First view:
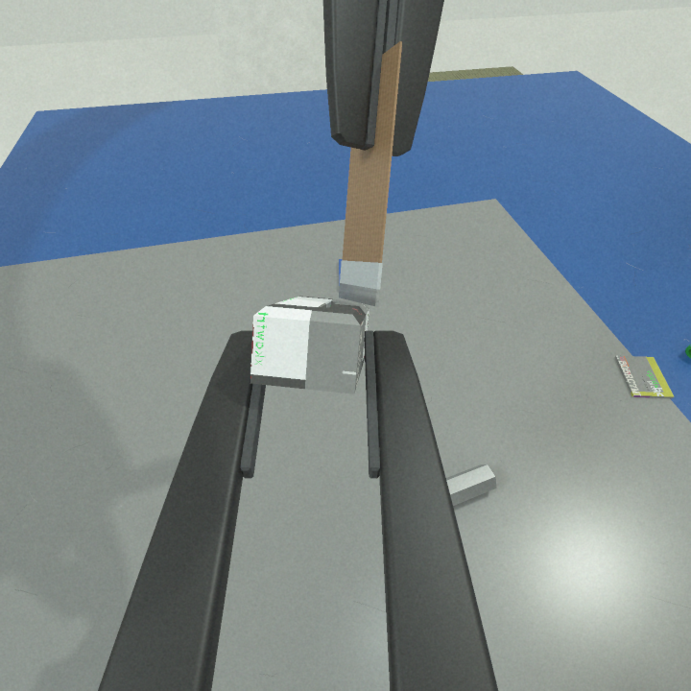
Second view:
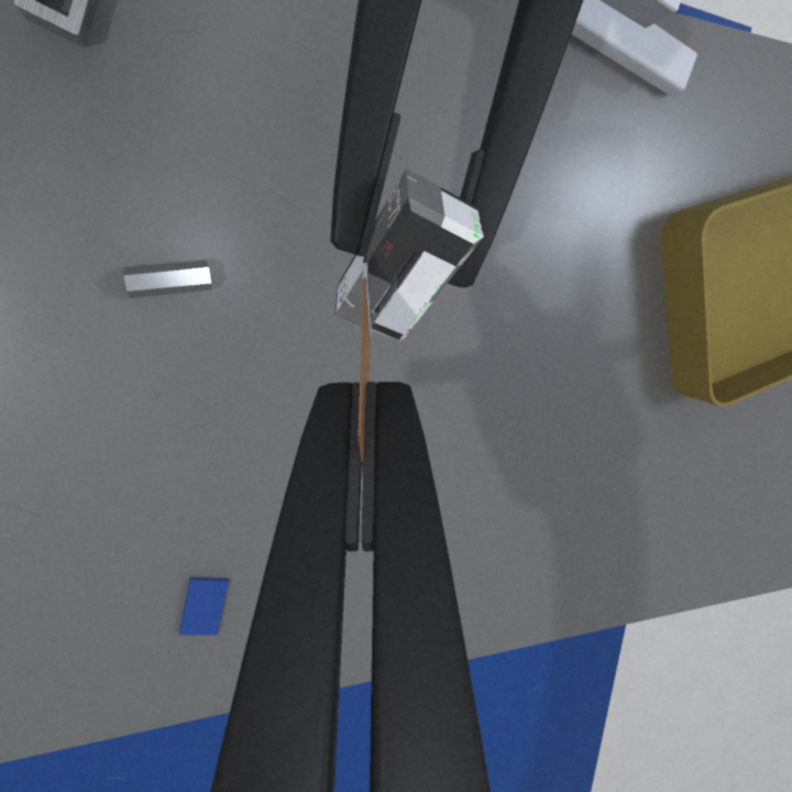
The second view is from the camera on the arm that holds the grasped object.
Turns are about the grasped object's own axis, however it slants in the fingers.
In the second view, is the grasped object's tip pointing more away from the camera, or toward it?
away
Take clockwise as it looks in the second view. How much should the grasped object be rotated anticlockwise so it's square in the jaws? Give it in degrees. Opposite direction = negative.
0.0
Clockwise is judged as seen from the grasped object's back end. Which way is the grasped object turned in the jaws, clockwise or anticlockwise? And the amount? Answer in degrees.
0.0 degrees
